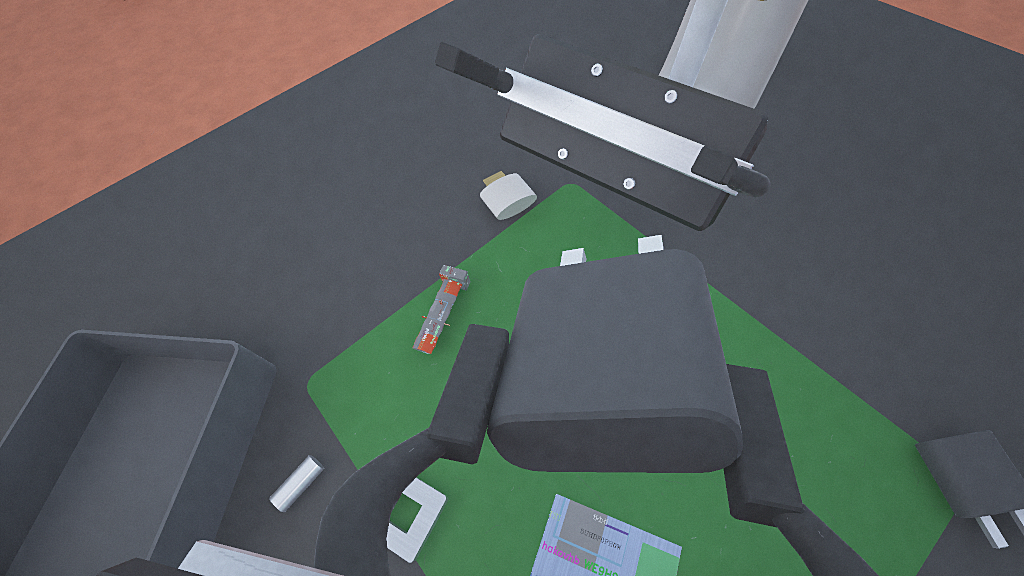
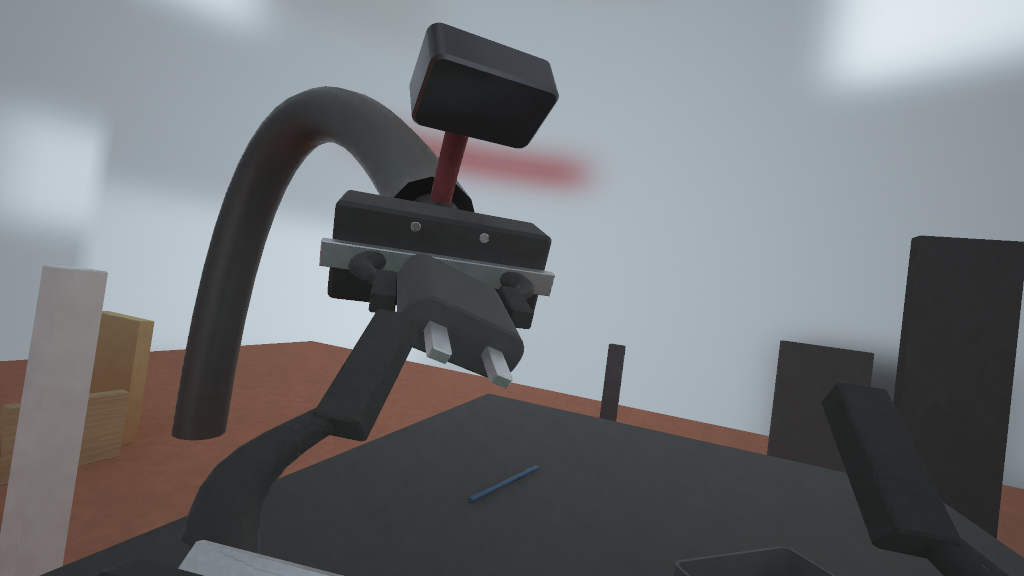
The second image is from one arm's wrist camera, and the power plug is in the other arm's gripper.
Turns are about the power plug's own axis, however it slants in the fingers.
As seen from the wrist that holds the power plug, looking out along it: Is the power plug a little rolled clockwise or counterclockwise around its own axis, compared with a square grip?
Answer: Counterclockwise
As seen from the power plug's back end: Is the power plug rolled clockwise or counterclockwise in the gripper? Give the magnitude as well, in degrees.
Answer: Counterclockwise, 20 degrees
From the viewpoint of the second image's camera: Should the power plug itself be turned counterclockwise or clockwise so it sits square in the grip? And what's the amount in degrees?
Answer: Counterclockwise, 20 degrees
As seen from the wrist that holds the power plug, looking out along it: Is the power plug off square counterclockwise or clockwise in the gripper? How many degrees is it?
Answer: Counterclockwise, 20 degrees
